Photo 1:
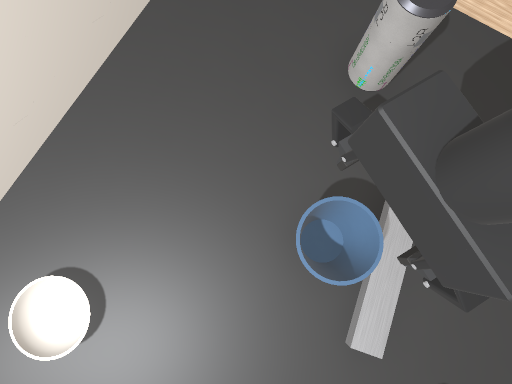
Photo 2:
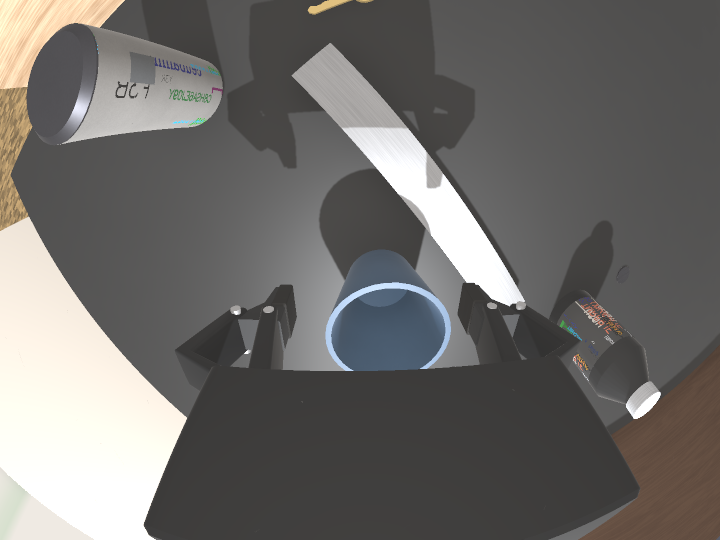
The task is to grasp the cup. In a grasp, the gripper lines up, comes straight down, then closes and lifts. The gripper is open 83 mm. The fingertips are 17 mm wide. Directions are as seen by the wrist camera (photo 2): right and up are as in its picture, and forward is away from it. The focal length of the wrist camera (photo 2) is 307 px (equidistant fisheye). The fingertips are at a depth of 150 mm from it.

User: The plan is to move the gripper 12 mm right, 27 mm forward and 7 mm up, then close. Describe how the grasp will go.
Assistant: It slips out as the fingers close.

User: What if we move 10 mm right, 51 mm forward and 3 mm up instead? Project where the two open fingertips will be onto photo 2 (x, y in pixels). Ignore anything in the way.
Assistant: (326, 289) and (449, 287)

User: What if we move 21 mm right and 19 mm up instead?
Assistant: (337, 263) and (497, 262)
